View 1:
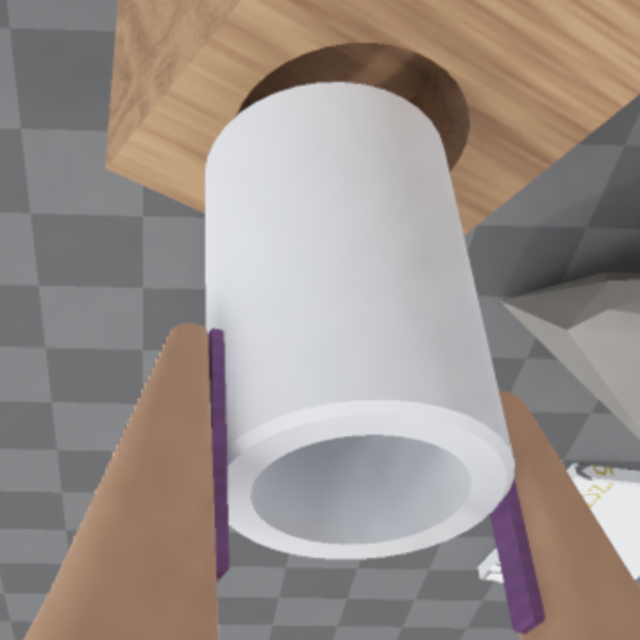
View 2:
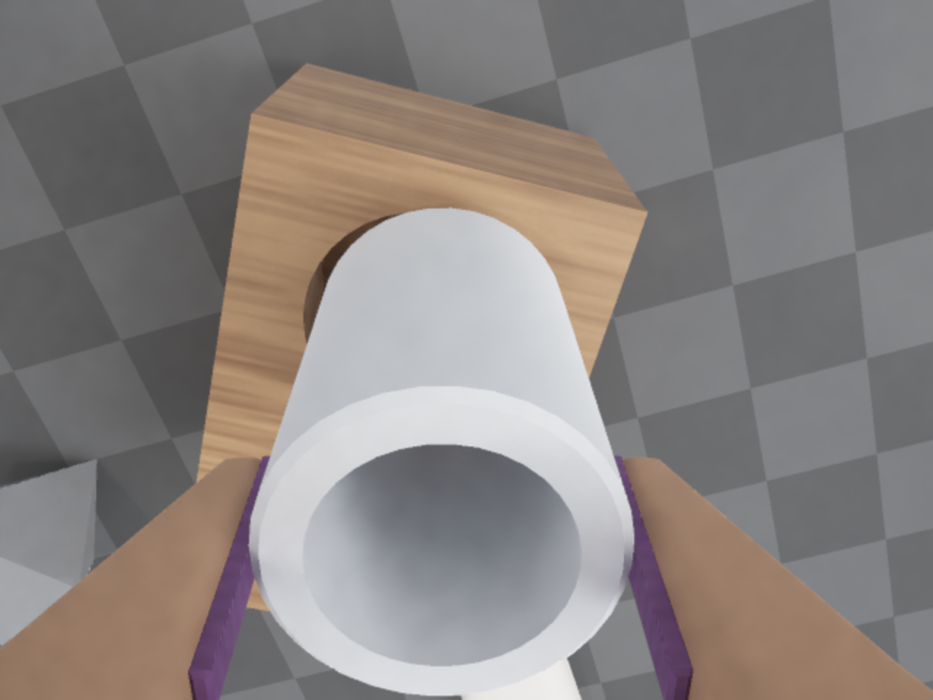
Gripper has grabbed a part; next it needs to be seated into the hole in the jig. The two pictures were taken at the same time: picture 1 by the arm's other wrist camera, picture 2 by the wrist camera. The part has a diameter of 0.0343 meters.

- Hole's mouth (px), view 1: [349, 138]
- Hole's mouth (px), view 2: [420, 325]
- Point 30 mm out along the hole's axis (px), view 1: [371, 297]
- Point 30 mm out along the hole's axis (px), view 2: [413, 427]
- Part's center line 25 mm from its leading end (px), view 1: [339, 311]

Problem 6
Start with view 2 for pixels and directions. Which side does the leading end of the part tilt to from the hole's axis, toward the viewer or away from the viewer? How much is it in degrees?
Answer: 0 degrees
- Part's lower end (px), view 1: [324, 176]
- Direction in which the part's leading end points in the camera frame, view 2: [-0.02, -0.44, 0.90]

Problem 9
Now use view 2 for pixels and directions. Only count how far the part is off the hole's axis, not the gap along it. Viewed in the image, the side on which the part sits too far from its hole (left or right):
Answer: Right

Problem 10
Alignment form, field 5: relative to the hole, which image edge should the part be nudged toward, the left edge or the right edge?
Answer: Left edge

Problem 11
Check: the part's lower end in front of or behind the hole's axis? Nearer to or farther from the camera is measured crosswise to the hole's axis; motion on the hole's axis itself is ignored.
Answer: In front

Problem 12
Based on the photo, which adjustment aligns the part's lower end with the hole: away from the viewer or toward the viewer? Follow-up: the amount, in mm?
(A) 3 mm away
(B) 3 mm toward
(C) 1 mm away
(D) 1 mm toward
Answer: A
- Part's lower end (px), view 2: [442, 326]
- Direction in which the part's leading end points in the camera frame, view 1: [0.00, -0.75, 0.66]

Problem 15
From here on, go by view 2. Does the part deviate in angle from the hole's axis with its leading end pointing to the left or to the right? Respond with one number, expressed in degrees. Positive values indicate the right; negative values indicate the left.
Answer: 0

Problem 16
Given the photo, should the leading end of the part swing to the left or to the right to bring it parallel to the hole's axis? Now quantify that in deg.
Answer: 0 degrees
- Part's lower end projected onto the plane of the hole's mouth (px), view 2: [443, 308]
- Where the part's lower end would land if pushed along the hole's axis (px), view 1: [320, 146]
